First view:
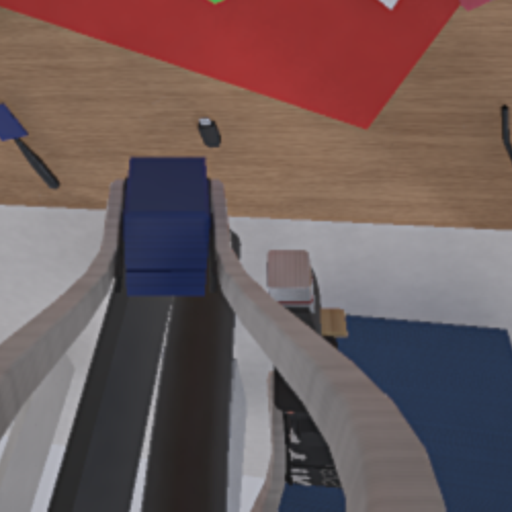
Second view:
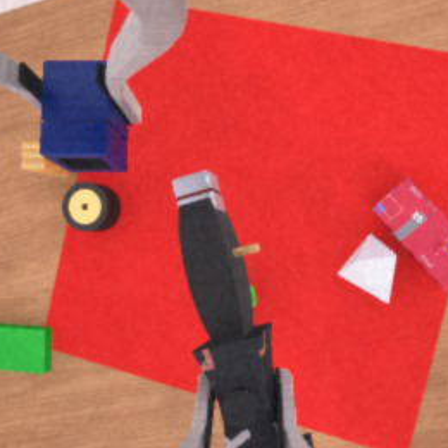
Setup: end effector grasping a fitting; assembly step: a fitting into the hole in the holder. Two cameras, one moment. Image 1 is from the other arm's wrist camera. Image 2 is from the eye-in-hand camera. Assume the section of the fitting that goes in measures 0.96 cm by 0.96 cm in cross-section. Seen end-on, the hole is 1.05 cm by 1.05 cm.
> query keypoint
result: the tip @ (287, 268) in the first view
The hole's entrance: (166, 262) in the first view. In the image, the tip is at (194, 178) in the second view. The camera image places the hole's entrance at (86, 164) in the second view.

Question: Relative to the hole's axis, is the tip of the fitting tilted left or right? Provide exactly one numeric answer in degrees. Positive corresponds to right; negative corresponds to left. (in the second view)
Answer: -13.9
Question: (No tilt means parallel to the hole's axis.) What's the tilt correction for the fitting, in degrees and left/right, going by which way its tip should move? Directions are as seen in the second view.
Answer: 13.9° right
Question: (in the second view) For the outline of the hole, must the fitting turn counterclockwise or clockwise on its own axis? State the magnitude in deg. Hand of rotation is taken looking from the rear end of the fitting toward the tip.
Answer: Clockwise, 10.0°
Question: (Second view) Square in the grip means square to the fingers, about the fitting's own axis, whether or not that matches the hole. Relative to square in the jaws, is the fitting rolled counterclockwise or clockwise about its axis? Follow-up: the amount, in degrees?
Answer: Counterclockwise, 11.5°
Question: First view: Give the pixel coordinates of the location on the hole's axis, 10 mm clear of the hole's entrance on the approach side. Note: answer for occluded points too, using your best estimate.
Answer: (165, 291)
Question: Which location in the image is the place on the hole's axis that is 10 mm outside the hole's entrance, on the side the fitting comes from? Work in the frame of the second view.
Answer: (85, 203)
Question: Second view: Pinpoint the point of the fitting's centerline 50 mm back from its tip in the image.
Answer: (243, 369)
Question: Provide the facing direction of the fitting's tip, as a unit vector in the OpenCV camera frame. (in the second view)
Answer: [-0.25, -0.97, 0.07]
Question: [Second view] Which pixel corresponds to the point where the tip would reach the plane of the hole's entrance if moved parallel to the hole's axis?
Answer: (194, 165)
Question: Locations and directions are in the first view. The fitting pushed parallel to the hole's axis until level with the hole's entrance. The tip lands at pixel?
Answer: (289, 258)
